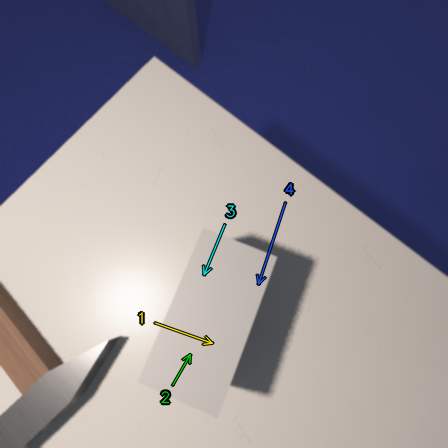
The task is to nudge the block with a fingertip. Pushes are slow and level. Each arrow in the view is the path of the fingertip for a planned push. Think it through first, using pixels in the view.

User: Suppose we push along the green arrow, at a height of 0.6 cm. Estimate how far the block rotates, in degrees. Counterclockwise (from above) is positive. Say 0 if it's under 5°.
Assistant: Center of mass: (212, 313)
Path: (172, 385) to (190, 354)
The line of the push goes through the center of mass.
That leaves almost no lever to turn it.
Answer: 0
